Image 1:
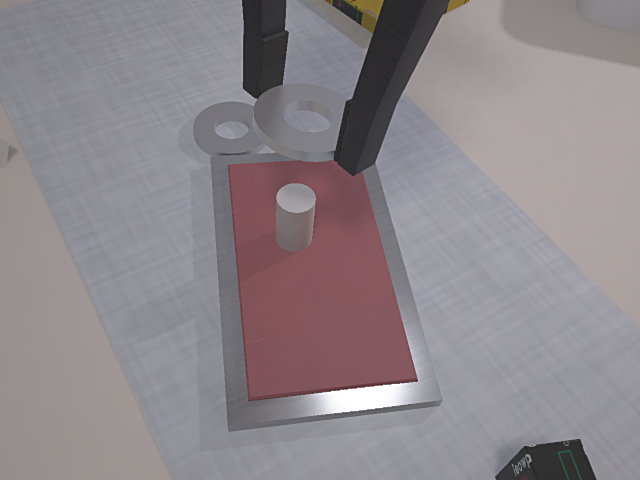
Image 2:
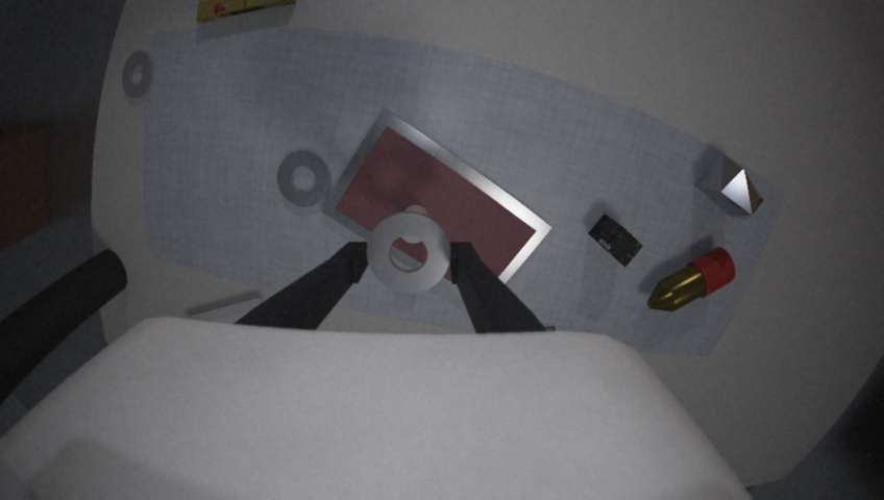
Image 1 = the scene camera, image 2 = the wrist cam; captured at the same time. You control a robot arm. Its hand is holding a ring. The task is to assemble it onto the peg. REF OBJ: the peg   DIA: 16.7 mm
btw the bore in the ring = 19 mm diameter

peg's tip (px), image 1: [296, 197]
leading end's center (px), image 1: [306, 125]
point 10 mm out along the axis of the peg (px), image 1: [297, 181]
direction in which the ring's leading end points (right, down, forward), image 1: [-0.14, 0.66, 0.74]
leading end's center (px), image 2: [408, 251]
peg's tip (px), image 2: [413, 230]
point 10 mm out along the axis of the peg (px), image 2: [411, 236]
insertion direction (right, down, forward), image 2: [-0.01, -0.38, 0.92]
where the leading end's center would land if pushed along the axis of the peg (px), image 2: [413, 225]
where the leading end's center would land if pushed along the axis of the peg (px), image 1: [302, 195]
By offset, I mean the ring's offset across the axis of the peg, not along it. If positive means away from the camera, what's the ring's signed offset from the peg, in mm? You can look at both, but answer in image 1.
+2 mm
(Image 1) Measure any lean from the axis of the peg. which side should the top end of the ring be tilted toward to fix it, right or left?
left
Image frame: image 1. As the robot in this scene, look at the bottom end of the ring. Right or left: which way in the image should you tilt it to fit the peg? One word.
right
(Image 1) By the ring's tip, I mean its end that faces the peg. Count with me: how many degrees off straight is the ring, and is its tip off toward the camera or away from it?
4 degrees, toward the camera.
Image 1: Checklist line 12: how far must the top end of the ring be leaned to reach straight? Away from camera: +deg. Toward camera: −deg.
-4°
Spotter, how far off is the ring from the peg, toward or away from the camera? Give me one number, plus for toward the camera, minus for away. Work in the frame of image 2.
+3 mm
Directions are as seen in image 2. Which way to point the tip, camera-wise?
Toward the camera.
